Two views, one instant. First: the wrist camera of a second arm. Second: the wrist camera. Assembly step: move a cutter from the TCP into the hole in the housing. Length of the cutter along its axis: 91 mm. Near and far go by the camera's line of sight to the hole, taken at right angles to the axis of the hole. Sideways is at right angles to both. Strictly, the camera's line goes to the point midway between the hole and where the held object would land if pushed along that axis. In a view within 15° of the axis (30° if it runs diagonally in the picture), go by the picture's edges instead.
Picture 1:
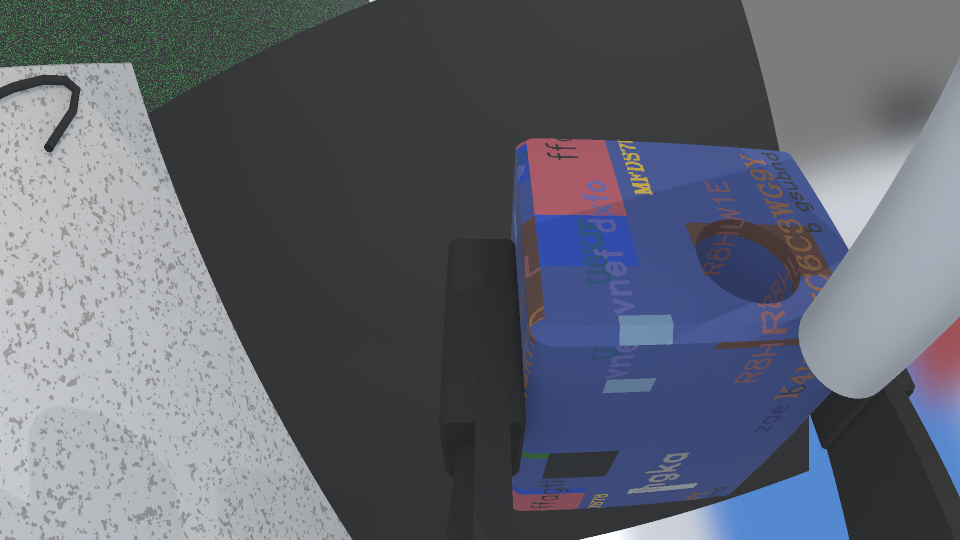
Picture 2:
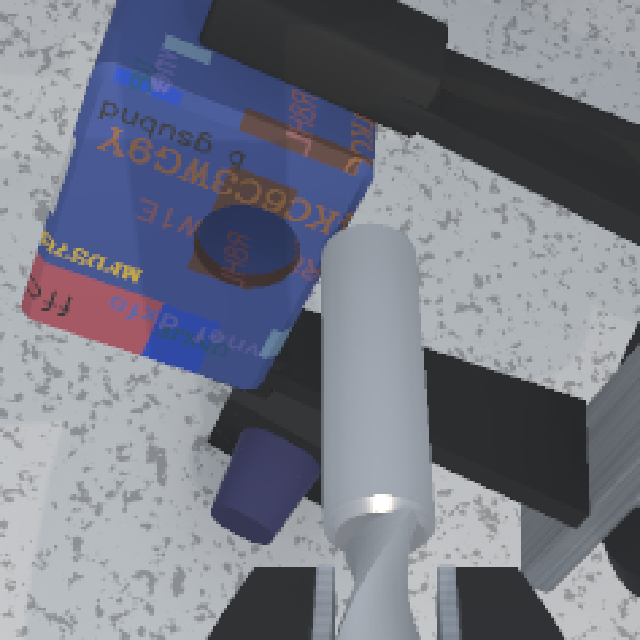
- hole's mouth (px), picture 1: (749, 258)
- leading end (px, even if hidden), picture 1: (841, 352)
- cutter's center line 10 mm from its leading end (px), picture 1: (891, 295)
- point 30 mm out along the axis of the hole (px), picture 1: (848, 6)
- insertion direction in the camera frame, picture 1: [0.00, 0.68, 0.74]
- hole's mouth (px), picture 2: (246, 247)
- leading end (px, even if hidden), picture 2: (368, 252)
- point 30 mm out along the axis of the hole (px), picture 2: (215, 430)
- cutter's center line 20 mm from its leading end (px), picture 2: (373, 377)
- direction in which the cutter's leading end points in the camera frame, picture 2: [-0.04, -0.80, 0.60]
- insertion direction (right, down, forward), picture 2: [0.03, -0.75, 0.66]
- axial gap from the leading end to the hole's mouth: 0.6 mm
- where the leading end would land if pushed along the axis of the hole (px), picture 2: (369, 248)
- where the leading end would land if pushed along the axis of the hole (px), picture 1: (838, 355)
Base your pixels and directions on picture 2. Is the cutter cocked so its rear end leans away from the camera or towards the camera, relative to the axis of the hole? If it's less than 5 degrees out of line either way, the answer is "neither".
neither
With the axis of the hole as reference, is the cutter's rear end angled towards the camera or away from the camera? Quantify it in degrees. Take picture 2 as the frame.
4 degrees away
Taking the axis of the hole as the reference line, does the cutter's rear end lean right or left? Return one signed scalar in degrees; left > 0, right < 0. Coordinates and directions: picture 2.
-5
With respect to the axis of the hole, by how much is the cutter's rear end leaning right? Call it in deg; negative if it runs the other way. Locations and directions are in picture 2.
5
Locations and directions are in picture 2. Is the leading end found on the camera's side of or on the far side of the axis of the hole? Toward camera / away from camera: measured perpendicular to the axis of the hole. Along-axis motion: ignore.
camera's side
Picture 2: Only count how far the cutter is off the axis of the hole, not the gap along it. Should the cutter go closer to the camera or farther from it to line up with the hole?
Farther
